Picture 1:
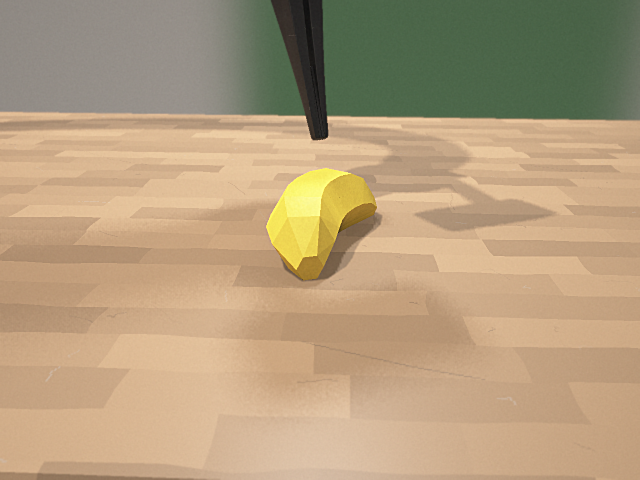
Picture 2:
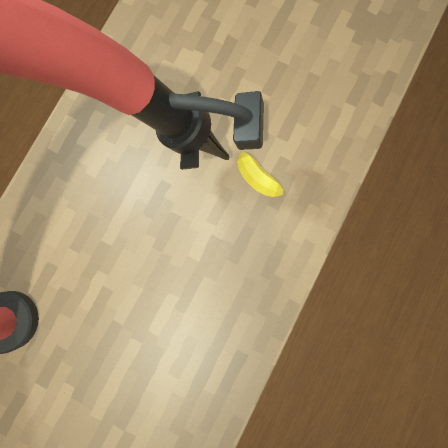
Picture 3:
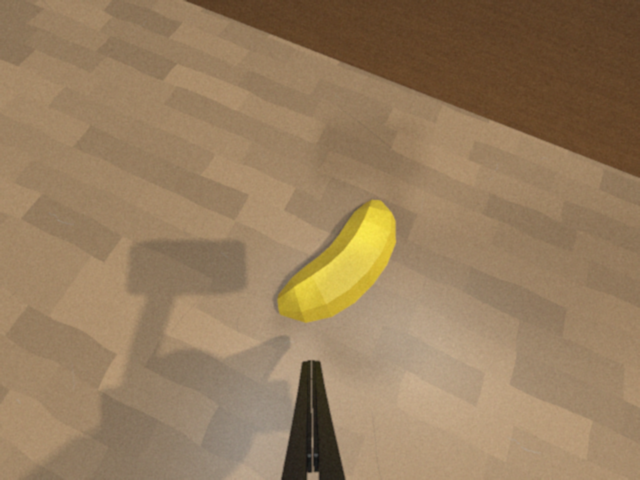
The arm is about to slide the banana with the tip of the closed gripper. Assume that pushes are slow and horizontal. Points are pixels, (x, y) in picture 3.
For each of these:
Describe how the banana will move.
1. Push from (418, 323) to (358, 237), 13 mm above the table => It slides, and turns counterclockwise by about 35° (seen from above).
